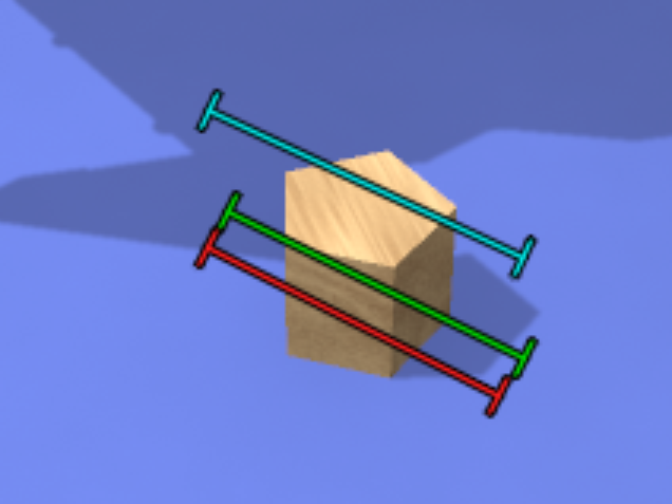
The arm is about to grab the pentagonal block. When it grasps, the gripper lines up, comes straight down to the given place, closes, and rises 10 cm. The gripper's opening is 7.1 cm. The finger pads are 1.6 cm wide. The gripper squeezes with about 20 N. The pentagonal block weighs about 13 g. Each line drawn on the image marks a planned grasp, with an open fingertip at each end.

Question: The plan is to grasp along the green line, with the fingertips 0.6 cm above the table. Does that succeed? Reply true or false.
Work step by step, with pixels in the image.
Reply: Open fingertips: (228, 211) and (524, 358)
Way in: clear.
The fingers overlap it by 2.2 cm from their tips.
Width at the pads: 3.1 cm
Once gripped, the pads press on it head-on.
Weight: about 13 g
Center of mass: (360, 263), 0.4 cm horizontally from the middle of where it's gripped
The pads can hold that.
Answer: true
